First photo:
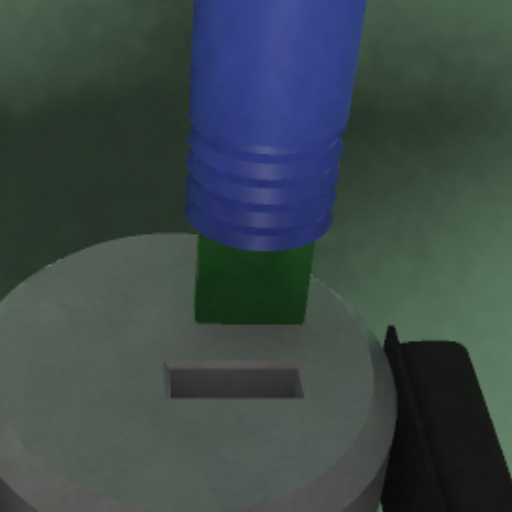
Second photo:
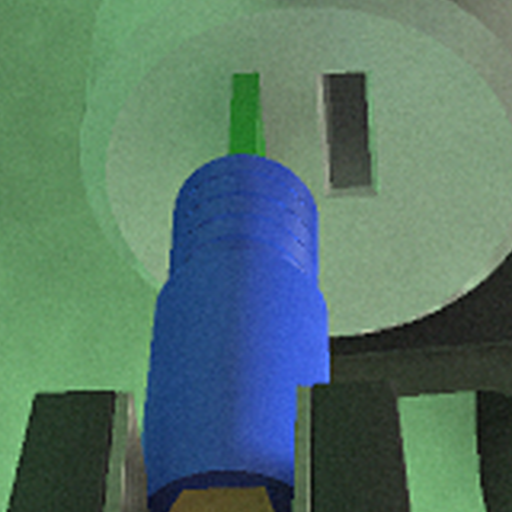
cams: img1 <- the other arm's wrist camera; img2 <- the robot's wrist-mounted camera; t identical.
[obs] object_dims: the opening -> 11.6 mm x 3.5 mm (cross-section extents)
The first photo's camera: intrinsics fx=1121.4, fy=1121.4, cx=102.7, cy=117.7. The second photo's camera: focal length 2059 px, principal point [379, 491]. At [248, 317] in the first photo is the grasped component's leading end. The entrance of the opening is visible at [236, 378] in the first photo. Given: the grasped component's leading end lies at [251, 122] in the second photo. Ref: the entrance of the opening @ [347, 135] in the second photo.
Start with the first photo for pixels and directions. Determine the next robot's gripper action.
Move the grasped component 0.6 mm to the left and 8.0 mm nearer to the camera. Then push it straight in.
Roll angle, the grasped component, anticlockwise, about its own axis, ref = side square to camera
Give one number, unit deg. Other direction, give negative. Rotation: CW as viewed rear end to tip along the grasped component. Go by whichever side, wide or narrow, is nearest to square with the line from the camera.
9
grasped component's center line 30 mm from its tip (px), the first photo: [275, 37]
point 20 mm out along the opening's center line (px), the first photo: [252, 198]
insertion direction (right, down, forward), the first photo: [0.00, 0.84, 0.55]
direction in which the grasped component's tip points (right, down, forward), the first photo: [0.00, 0.84, 0.54]
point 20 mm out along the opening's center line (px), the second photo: [350, 298]
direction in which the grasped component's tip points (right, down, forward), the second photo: [-0.01, -0.73, 0.68]
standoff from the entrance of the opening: 0.1 mm
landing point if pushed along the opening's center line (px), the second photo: [251, 121]
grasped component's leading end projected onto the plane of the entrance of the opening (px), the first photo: [247, 317]
